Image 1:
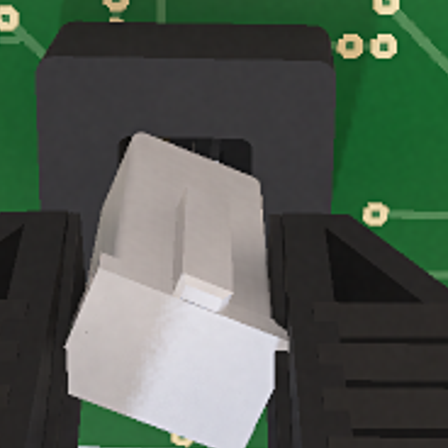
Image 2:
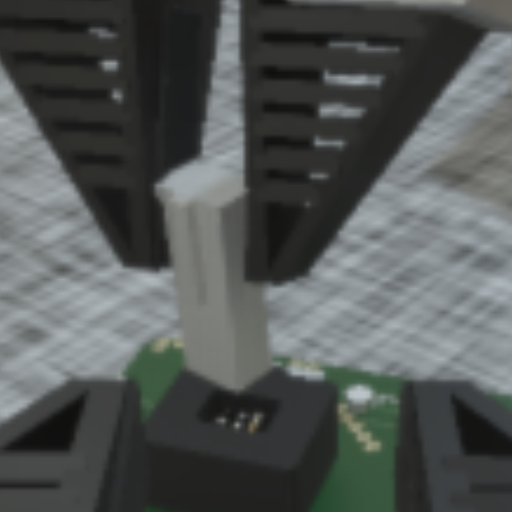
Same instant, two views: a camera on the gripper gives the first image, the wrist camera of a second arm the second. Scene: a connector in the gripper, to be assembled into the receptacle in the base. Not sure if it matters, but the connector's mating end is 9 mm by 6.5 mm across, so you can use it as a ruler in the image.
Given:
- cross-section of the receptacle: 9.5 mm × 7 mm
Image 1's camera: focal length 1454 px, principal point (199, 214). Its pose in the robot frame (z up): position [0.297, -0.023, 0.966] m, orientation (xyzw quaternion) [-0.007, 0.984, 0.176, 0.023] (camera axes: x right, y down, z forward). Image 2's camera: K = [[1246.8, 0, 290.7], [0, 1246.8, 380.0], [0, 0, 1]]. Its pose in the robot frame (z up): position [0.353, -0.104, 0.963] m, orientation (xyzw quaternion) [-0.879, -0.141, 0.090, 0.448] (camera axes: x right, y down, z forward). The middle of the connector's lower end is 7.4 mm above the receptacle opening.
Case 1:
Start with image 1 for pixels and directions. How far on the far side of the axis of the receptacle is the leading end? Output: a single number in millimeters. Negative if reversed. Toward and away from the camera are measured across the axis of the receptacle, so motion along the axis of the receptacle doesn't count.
-1.7

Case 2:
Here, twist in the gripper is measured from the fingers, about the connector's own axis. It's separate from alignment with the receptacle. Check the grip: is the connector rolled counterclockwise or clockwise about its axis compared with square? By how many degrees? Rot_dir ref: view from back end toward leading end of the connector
clockwise, 23°

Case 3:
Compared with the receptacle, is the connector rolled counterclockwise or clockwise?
clockwise

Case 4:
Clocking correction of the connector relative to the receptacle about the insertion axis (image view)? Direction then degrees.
CCW 23 deg

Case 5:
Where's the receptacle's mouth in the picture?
(184, 184)

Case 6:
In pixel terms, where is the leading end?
(180, 197)

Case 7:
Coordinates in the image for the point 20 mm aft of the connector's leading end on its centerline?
(173, 325)

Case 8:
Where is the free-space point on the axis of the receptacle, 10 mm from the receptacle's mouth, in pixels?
(175, 235)

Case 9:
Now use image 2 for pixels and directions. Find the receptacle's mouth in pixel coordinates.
(238, 410)

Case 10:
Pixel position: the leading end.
(229, 369)

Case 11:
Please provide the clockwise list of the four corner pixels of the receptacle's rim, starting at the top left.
(214, 388), (283, 400), (264, 433), (193, 419)

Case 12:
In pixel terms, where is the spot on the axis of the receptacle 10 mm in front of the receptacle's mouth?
(234, 344)

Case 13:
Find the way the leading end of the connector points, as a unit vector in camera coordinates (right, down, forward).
[0.07, 0.82, 0.57]

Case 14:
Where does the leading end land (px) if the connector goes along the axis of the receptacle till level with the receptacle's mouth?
(232, 417)

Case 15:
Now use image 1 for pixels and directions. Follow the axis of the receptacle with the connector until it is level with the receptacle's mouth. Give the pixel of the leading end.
(187, 161)

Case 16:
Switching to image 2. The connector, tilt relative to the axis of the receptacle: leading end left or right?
right

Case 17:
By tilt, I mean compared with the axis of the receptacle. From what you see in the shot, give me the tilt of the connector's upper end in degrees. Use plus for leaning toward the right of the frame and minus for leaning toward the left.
-2°
